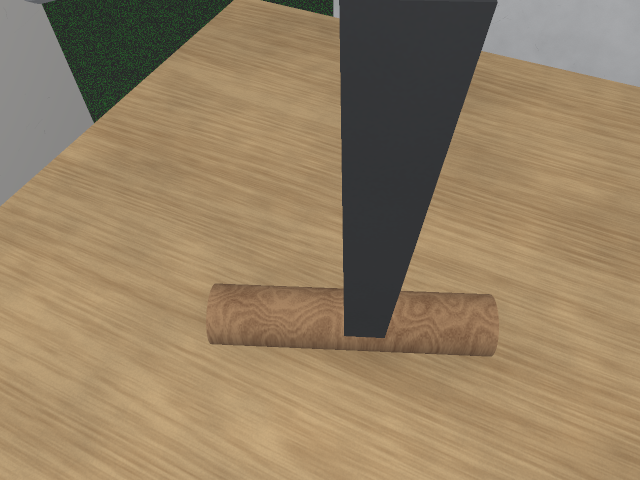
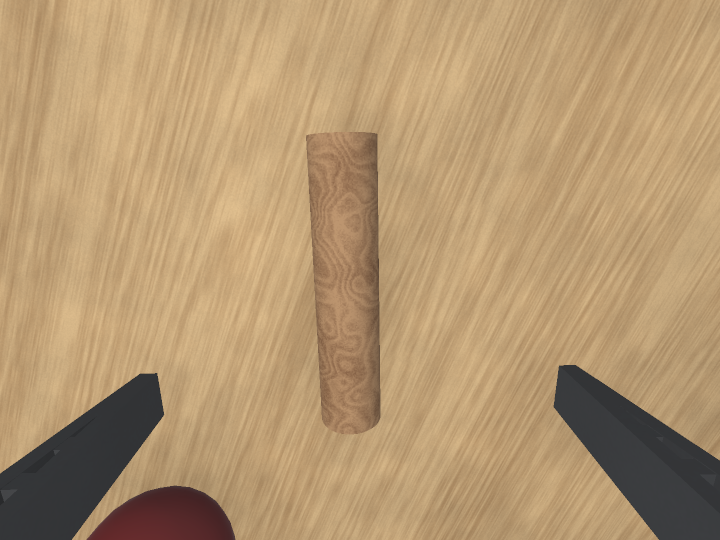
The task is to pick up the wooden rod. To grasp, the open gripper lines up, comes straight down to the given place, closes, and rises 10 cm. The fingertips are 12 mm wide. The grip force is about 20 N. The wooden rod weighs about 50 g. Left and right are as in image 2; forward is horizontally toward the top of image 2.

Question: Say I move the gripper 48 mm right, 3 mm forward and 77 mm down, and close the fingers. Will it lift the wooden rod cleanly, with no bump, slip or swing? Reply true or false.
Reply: false
